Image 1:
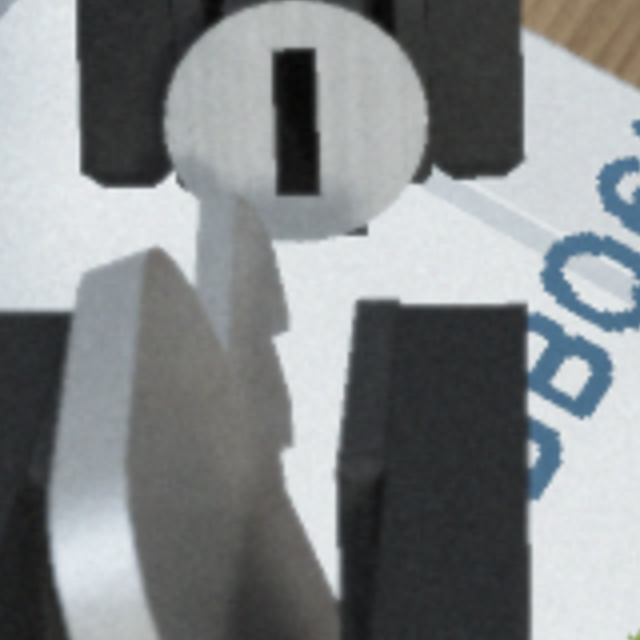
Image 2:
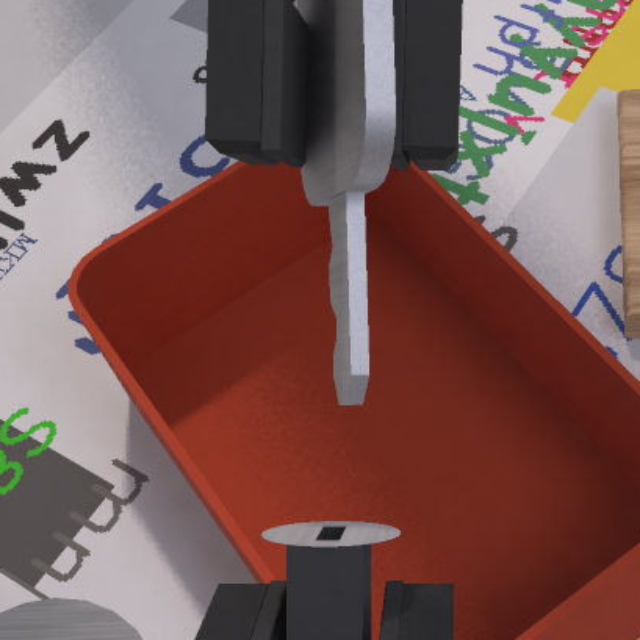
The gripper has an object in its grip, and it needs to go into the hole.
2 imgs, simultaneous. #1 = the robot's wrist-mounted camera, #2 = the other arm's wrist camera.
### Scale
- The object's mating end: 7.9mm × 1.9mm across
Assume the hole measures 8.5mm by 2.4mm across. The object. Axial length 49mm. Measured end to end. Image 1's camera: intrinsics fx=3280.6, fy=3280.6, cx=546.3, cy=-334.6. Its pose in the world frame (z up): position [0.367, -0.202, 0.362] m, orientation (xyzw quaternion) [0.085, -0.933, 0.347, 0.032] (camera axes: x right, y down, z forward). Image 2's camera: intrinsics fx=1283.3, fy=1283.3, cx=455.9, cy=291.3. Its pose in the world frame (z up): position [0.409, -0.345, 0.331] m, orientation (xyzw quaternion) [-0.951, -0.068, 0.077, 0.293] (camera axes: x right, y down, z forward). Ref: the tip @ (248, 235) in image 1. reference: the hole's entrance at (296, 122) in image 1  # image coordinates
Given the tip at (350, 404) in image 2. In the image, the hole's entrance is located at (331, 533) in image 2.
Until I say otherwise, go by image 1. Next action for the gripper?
Swing the object's tail end 2° to the left and 2° toward the viewer, pivoting on its tip. Roll it 20° clockwise, as seen from its tail end. Move the object 1.9 mm to the right and 0.6 mm toward the viewer. Then guide it straight in.

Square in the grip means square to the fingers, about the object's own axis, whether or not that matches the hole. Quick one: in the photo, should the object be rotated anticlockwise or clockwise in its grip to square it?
It should be rotated clockwise in its grip.

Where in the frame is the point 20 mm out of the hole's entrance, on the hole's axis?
(281, 292)

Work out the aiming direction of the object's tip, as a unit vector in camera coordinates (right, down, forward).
[-0.07, -0.31, 0.95]

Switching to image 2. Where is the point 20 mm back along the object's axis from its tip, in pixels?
(345, 207)

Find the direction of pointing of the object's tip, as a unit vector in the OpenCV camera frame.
[0.03, 1.00, -0.05]

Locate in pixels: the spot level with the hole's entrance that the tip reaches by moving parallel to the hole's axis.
(350, 532)

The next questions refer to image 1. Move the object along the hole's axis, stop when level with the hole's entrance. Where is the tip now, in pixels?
(260, 129)

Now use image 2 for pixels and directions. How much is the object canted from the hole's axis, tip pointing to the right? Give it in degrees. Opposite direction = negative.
+2

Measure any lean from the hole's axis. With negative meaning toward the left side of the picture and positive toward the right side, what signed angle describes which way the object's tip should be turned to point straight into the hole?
-2°
